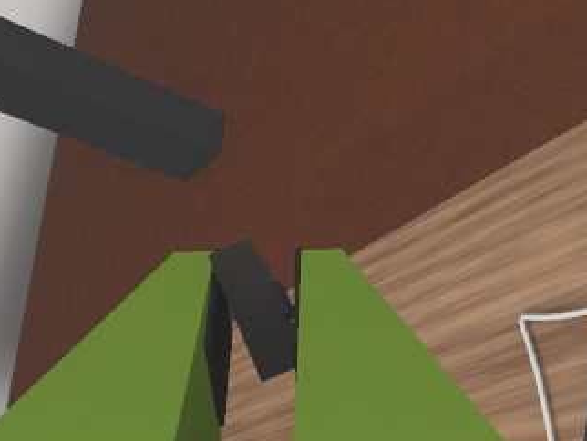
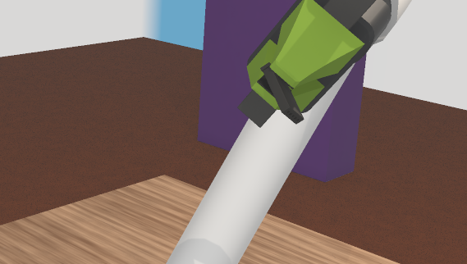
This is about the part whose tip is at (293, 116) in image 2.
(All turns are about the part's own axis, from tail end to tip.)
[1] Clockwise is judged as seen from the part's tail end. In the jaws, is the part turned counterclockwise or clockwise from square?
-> Counterclockwise
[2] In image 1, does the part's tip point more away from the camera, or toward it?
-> Away
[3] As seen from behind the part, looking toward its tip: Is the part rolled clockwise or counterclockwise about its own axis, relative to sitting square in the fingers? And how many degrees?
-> Counterclockwise, 22°
